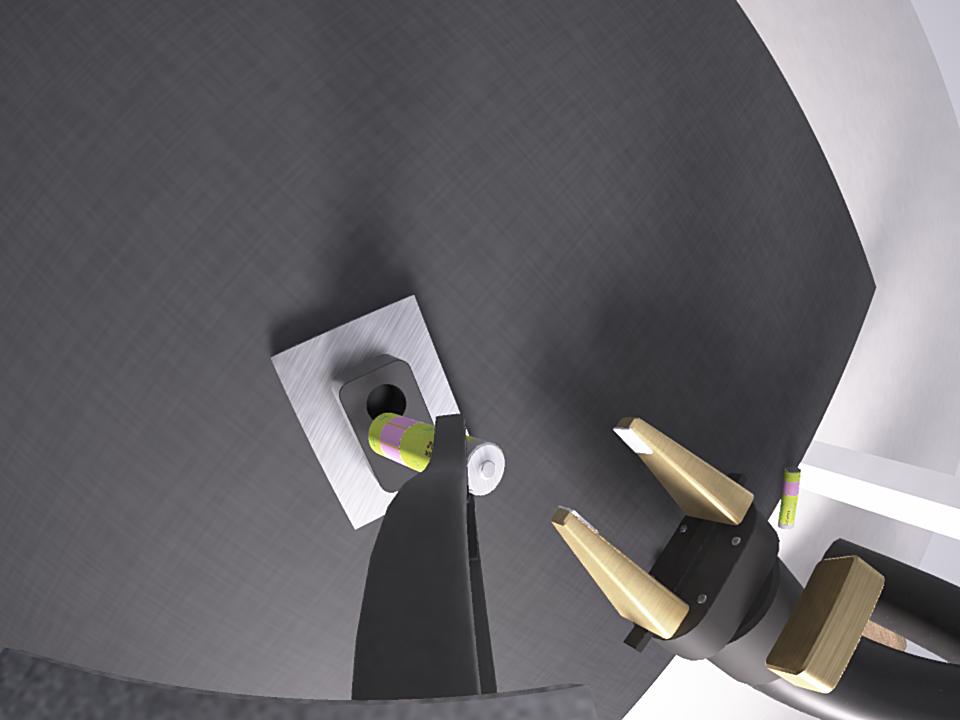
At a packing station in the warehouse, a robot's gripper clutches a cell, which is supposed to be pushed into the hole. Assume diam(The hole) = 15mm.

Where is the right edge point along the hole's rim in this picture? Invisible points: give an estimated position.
(406, 402)
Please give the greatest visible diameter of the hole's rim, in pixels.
41 px
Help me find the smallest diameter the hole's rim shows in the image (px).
39 px
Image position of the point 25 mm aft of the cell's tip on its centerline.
(429, 449)
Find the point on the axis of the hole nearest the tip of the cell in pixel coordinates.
(396, 412)
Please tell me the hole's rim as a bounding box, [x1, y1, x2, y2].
[366, 383, 406, 424]
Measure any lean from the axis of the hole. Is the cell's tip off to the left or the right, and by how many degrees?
The left, 17°
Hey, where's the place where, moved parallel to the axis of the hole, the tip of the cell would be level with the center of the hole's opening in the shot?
(377, 424)
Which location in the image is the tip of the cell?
(386, 433)
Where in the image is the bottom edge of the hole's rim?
(387, 424)
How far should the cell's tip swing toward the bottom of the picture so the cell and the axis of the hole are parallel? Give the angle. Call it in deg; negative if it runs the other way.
-1
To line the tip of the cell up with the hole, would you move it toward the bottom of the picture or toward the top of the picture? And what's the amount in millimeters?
up, 7.0 mm
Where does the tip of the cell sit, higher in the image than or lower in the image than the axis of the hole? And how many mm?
lower, 7.0 mm
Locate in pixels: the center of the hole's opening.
(386, 404)
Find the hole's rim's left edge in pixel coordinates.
(366, 406)
